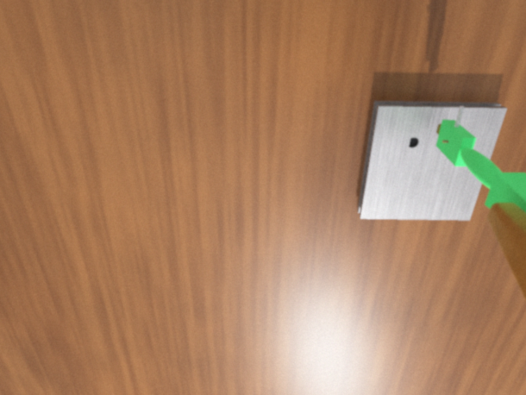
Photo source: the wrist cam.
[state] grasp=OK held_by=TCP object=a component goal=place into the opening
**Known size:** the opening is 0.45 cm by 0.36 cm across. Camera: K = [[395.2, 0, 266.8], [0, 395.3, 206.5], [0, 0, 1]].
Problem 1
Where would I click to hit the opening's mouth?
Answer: (413, 142)
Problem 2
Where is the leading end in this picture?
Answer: (440, 128)
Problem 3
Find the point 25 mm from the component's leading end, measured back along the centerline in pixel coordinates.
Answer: (468, 155)
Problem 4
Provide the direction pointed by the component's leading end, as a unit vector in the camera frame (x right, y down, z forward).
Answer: [0.01, -0.52, 0.86]
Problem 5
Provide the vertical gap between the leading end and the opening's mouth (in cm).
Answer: 0.6
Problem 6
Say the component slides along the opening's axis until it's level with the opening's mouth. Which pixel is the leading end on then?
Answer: (434, 123)
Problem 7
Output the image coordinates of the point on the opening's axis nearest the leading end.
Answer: (417, 148)
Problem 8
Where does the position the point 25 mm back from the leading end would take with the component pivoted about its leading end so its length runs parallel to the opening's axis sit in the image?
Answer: (468, 155)
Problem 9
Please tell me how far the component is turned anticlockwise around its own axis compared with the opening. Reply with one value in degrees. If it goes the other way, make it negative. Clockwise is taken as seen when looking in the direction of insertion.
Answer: 0
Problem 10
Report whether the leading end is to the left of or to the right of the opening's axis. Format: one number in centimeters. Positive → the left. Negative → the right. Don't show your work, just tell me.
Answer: -0.7
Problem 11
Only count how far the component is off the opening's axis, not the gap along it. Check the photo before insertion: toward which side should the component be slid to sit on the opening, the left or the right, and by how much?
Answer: The left, 7 mm
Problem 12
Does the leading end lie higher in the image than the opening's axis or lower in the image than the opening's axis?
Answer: higher
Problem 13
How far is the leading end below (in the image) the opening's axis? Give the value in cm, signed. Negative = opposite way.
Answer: -0.8
